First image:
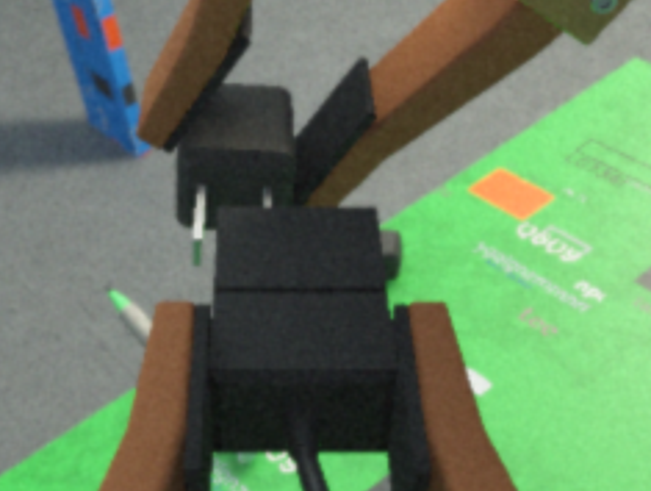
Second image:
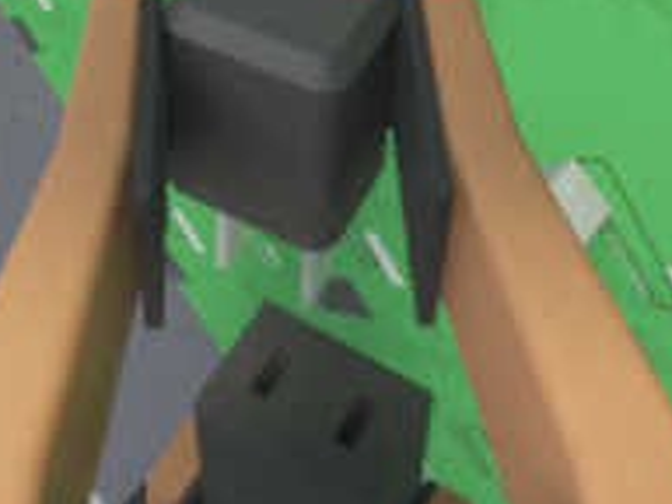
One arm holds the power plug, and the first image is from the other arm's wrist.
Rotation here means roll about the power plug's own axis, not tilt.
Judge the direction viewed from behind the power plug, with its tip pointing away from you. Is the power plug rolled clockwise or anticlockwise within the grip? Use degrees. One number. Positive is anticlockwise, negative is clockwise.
-30

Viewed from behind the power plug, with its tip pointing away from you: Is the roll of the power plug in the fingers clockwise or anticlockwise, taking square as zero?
Clockwise

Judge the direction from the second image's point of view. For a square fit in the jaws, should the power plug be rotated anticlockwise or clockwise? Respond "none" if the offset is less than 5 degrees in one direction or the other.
Anticlockwise
